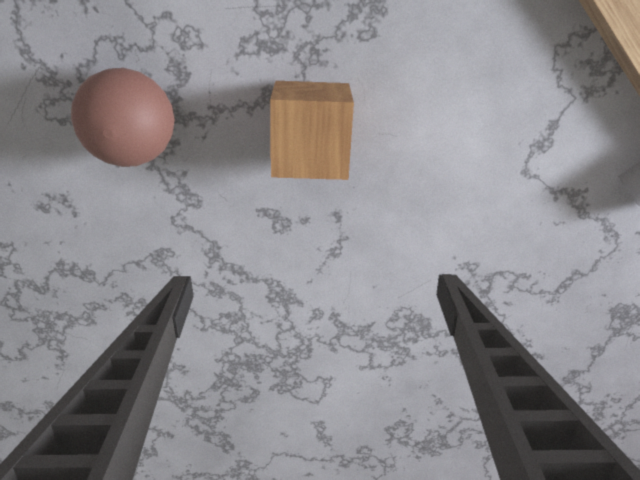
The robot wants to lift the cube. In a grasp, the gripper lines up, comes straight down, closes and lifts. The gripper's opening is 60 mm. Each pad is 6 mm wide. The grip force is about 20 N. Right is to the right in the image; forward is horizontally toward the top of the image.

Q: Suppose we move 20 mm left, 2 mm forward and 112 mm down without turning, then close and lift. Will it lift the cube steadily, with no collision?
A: No.

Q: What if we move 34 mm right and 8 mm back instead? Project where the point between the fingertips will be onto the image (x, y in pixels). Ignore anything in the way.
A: [447, 311]

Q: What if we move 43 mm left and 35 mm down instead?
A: [172, 220]

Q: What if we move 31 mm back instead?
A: [315, 379]

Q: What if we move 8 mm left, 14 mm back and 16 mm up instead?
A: [280, 375]
